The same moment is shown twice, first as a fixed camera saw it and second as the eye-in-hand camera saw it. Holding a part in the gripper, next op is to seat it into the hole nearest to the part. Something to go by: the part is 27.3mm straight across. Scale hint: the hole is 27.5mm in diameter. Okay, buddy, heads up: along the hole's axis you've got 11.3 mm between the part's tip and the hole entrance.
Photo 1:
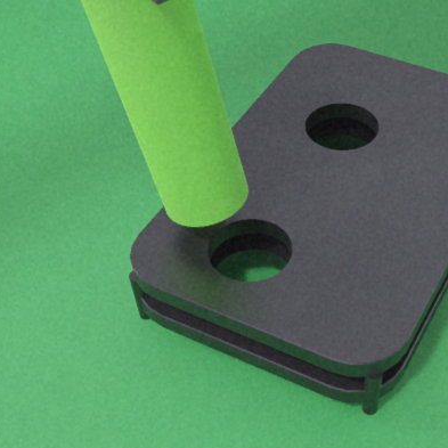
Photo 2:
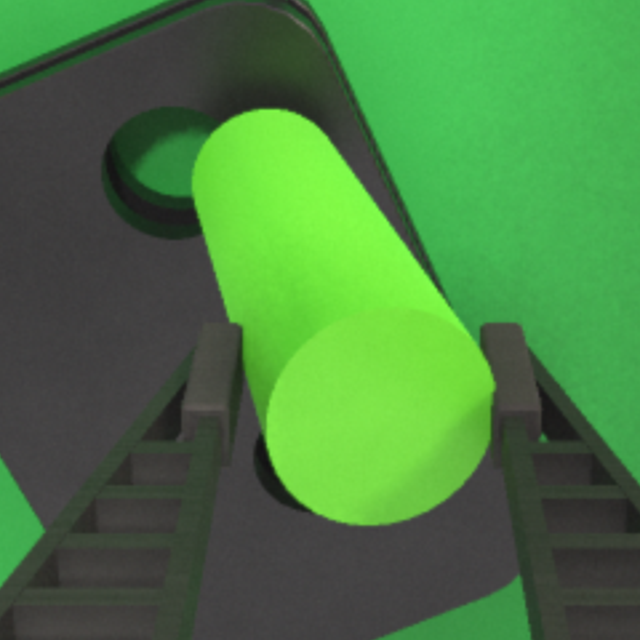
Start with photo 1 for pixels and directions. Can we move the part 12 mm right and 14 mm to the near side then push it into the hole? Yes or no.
No. Tilt the part's rear end 9° right and 5° to the near side, pivoting on its tip. Then make that move, and guide it straight in.
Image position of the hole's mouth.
[250, 249]
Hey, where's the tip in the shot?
[206, 197]
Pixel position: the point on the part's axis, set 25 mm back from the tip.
[184, 132]
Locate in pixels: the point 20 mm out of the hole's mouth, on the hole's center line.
[246, 203]
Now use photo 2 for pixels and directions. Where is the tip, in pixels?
[266, 181]
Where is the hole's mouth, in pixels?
[173, 174]
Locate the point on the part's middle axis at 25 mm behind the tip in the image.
[288, 225]
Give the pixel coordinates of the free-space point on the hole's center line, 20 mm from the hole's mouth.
[164, 216]
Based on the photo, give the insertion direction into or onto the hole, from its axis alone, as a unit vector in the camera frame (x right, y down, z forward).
[-0.06, -0.32, 0.95]
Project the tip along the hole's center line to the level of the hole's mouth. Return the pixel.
[267, 158]
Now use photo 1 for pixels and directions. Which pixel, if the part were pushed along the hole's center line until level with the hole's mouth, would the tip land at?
[210, 222]
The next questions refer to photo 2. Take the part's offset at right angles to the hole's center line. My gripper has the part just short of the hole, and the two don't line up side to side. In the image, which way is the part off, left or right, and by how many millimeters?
Right, 17 mm
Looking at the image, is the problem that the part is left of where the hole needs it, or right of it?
It's right of it.
